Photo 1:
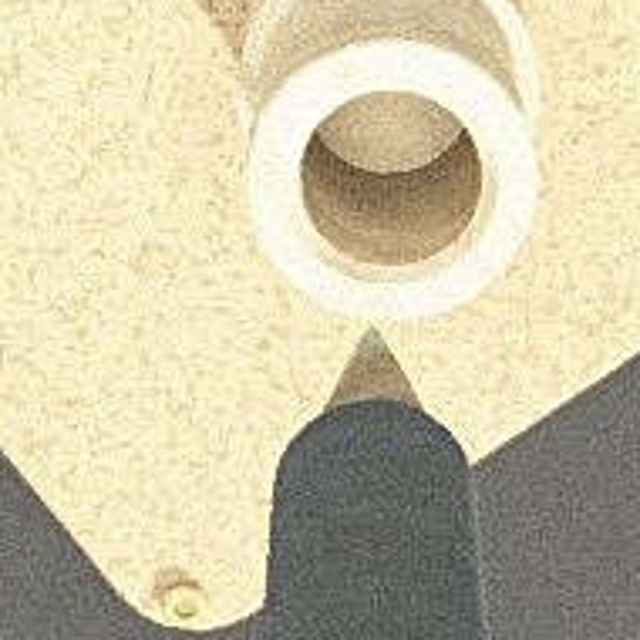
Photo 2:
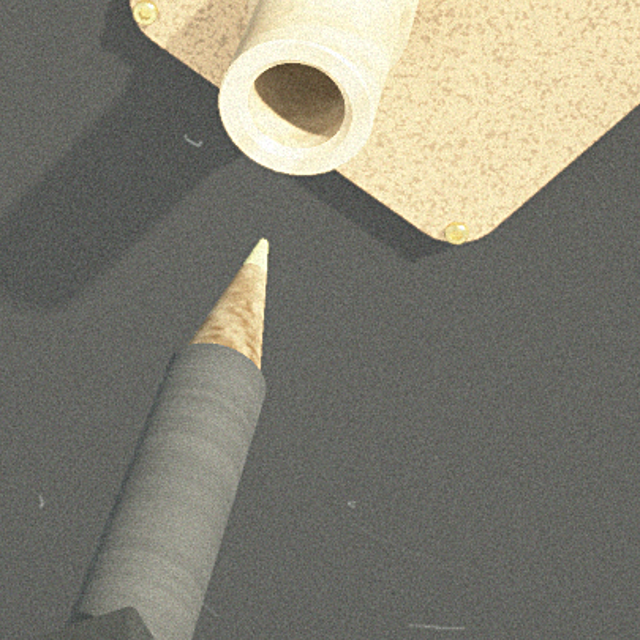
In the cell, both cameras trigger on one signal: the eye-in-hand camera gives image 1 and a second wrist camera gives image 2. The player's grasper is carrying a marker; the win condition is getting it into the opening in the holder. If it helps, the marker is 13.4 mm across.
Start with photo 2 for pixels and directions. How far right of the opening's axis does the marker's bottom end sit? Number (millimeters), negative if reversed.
+2.3

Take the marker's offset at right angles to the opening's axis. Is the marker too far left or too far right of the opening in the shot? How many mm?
Right, 2.3 mm

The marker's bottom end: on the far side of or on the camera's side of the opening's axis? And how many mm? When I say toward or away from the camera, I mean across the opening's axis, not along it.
far side, 0.3 mm

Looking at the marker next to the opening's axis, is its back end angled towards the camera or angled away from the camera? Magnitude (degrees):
0°
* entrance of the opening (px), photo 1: x=390, y=182
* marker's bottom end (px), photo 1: x=372, y=335
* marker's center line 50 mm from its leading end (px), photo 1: x=375, y=628
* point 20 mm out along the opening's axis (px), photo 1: x=392, y=253
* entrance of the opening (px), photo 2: x=294, y=110
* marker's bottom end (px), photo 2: x=263, y=242
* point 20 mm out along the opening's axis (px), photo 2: x=269, y=179
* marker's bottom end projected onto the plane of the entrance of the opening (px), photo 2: x=307, y=116
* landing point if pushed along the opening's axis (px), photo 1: x=372, y=201
